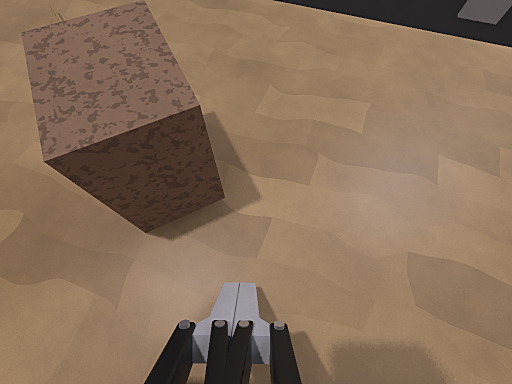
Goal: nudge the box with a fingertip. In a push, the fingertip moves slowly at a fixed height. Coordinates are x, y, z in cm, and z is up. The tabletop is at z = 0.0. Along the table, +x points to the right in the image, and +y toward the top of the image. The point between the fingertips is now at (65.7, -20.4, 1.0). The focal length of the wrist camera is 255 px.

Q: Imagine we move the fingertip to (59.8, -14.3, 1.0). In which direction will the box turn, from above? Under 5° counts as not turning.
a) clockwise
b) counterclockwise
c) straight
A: a

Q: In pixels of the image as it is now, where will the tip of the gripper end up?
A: (159, 201)
